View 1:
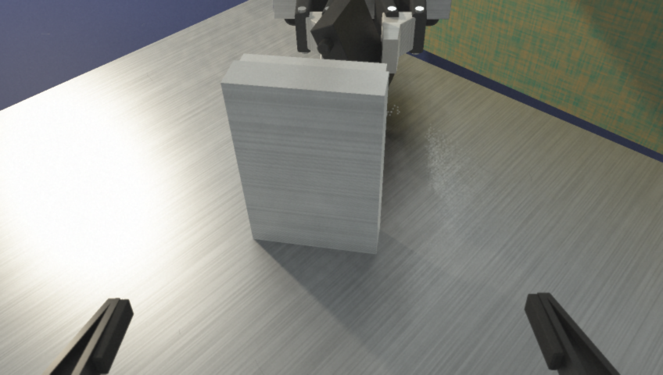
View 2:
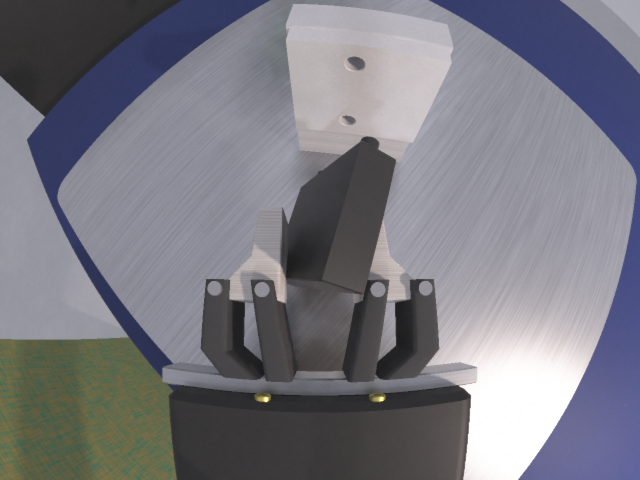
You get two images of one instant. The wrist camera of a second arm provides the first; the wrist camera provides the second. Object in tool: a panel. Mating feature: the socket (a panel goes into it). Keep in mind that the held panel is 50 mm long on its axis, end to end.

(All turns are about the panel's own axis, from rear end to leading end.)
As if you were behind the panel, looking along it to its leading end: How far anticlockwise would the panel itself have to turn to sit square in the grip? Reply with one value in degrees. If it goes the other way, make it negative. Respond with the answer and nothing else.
24
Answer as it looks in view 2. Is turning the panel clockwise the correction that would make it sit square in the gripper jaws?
no
